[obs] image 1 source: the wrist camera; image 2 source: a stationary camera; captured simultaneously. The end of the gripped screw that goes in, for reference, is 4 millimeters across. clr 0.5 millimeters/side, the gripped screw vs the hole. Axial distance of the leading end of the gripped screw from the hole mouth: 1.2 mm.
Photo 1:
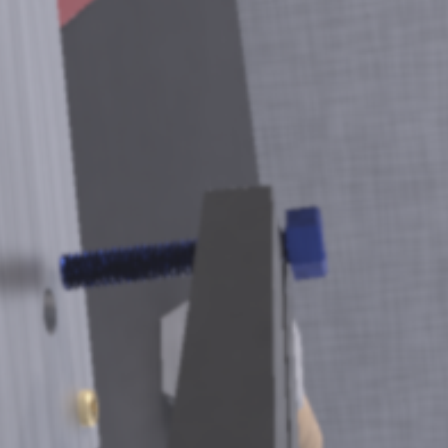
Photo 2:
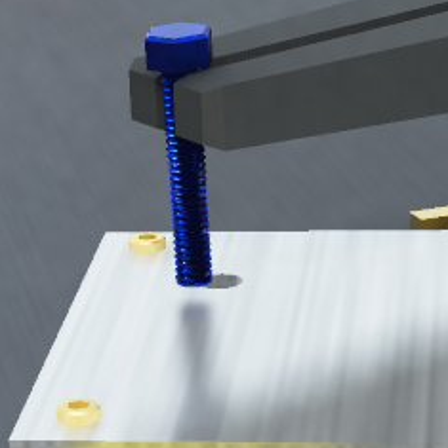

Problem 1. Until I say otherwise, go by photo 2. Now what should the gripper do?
Shift the gripped screw 2.6 mm to the right and 3.4 mm away from the viewer. Then guide it straight in.

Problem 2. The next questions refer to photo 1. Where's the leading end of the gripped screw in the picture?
[63, 272]

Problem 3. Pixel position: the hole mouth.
[49, 311]

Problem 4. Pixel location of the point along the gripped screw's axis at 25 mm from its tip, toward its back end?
[306, 243]

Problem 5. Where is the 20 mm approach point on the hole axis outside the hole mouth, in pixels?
[246, 296]

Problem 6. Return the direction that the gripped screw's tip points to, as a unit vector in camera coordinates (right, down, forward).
[-0.98, 0.12, 0.13]

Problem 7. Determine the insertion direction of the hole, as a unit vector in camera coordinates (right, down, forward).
[-0.98, 0.09, 0.15]

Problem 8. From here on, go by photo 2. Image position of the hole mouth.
[219, 281]

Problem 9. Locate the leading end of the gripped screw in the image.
[194, 281]

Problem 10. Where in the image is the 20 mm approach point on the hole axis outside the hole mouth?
[213, 95]

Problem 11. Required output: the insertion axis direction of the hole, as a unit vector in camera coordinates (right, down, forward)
[0.06, 0.93, 0.35]

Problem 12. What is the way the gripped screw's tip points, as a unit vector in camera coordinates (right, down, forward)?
[0.09, 0.92, 0.38]

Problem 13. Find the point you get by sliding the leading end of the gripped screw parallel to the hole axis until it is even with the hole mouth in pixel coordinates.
[195, 292]

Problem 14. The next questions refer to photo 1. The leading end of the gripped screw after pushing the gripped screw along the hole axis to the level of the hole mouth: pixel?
[52, 273]

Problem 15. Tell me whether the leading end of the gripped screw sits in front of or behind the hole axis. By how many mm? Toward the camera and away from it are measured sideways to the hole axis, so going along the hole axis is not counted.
behind, 1.9 mm

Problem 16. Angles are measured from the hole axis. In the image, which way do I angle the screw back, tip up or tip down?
Tip up

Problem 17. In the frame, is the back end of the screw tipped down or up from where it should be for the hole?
up
